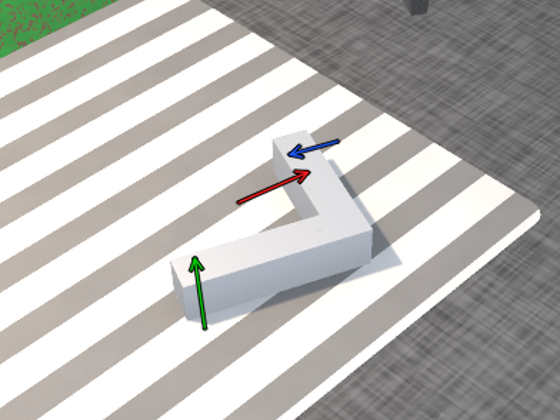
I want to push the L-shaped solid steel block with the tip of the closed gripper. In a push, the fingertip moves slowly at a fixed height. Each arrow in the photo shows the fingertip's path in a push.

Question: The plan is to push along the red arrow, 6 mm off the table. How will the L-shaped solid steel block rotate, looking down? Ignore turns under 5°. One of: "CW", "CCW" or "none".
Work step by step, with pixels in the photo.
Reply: The push goes from [238, 202] to [307, 172].
In the photo, it goes mostly right.
The center of mass is at [289, 230]. Projected to the push's height, it's at [289, 241].
The push's line passes above the center of mass.
Pushing right, above the center of mass, turns it clockwise.
Answer: CW
